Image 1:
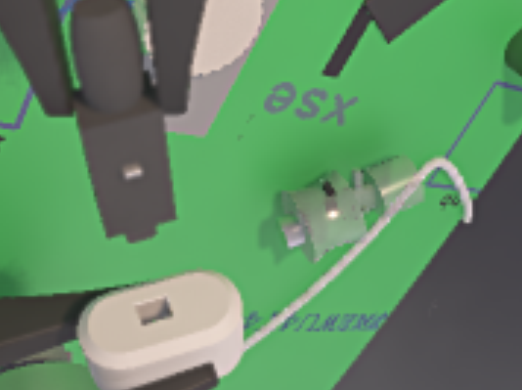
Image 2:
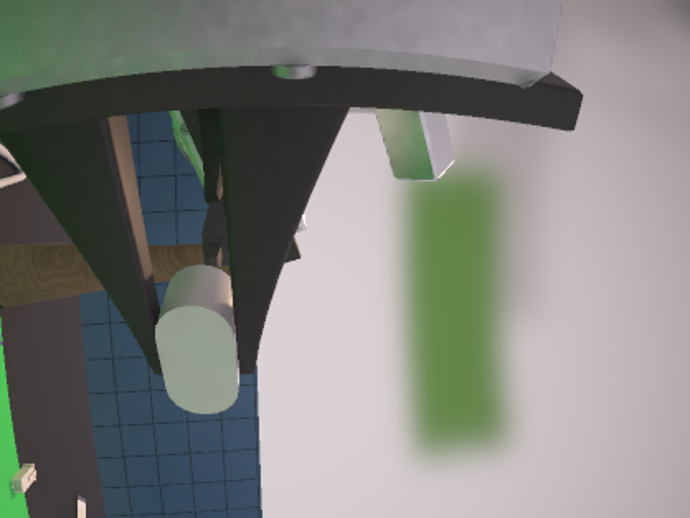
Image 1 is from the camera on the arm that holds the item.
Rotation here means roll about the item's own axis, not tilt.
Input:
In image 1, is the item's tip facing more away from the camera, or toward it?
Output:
Away

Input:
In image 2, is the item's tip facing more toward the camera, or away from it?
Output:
Toward

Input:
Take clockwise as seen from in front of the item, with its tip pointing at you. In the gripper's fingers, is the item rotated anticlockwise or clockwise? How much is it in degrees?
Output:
Clockwise, 18°
